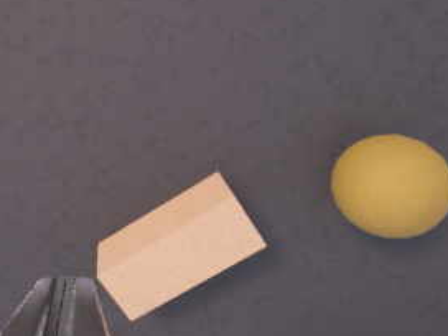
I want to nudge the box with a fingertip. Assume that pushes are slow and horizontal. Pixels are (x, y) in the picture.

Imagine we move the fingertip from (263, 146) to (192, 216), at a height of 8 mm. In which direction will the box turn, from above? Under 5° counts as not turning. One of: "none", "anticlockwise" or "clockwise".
none
